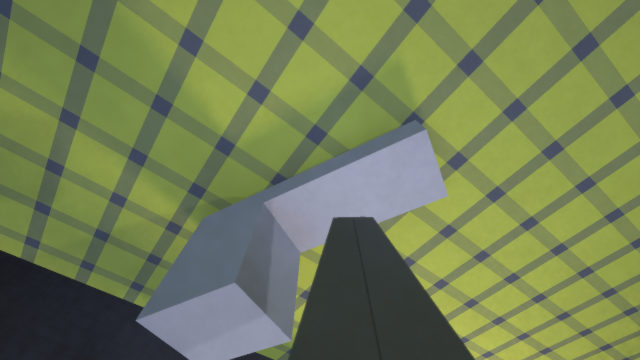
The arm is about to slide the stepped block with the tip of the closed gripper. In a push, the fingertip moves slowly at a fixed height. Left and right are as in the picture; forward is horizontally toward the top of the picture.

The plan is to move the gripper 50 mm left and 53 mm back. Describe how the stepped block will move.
It slides along with almost no turn.

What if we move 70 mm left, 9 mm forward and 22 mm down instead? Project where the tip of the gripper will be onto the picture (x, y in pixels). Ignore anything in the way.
(187, 178)

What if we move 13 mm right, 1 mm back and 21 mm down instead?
(376, 199)
